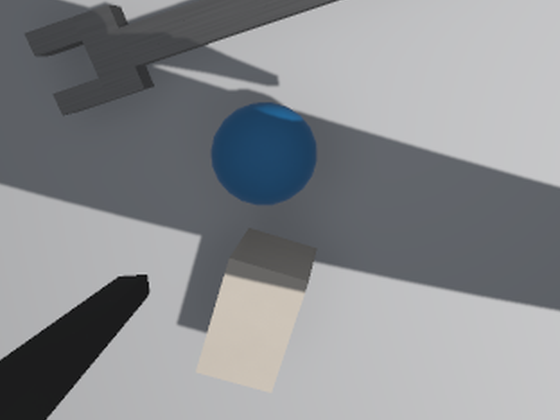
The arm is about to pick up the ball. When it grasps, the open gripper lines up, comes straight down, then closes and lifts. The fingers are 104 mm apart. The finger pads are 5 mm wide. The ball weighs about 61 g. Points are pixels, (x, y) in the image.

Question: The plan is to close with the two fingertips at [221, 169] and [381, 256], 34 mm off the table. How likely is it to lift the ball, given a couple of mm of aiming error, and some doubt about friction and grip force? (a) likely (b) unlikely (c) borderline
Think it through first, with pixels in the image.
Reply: Way in: a finger hits the ball at [216, 172].
Answer: b
